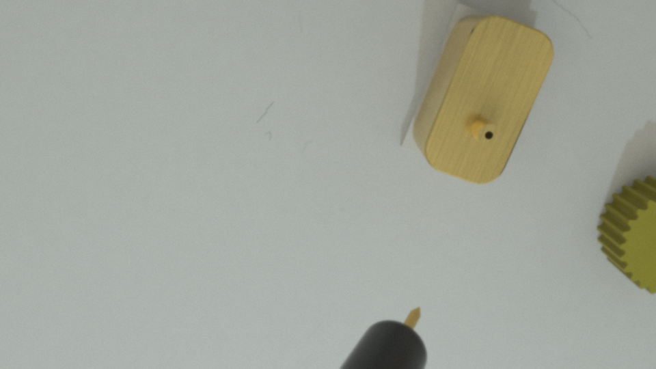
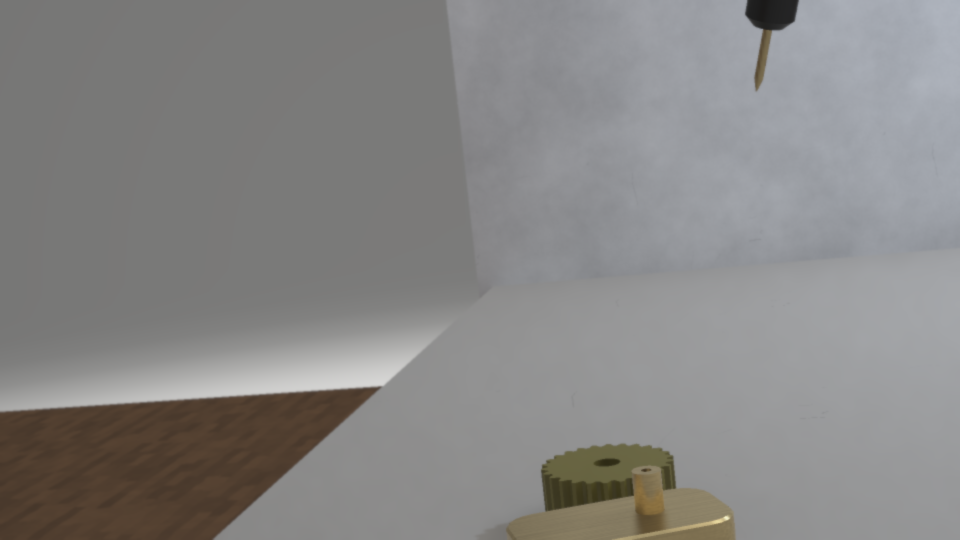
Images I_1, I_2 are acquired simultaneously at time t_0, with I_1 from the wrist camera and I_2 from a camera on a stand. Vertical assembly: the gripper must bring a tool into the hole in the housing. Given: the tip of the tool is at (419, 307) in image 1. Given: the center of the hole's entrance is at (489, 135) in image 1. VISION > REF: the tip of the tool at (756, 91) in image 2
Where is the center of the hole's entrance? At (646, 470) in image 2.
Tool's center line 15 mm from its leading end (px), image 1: (396, 346)
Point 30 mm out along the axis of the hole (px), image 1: (517, 157)
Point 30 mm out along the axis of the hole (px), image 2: (634, 350)
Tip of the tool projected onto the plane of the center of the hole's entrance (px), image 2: (788, 484)
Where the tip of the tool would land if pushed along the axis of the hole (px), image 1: (379, 177)

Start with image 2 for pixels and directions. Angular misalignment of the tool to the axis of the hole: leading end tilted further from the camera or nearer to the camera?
Further

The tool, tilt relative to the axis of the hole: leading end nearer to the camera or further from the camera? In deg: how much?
18 deg further

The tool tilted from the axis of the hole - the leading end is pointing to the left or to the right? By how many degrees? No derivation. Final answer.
13 deg left

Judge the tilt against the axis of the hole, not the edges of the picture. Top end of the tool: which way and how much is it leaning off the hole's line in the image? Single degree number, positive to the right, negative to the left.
13°

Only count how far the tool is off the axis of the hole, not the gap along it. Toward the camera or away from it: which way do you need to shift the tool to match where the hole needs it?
Away

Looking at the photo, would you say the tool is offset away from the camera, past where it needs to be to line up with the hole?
No

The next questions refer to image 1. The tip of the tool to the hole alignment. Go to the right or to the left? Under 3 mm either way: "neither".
Right

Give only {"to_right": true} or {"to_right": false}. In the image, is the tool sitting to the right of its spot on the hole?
{"to_right": false}
